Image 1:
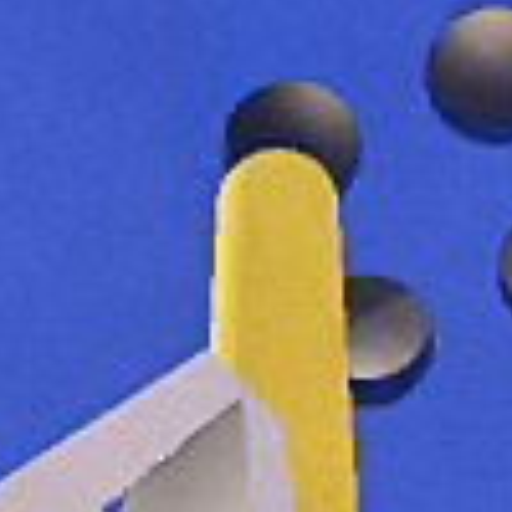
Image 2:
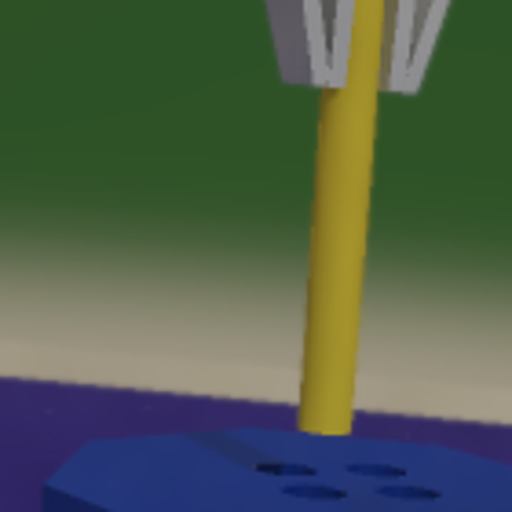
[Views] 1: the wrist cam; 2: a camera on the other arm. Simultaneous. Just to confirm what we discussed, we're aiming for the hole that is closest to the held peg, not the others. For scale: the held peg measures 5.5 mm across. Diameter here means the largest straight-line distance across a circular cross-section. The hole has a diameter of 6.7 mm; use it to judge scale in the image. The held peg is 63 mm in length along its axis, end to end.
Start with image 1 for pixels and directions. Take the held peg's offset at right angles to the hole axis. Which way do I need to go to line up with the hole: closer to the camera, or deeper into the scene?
Closer to the camera.
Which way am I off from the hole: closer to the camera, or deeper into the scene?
Deeper into the scene.
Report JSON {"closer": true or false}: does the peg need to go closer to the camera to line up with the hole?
{"closer": true}
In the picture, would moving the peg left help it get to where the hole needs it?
No
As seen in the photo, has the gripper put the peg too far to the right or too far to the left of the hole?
It has put it too far to the left.
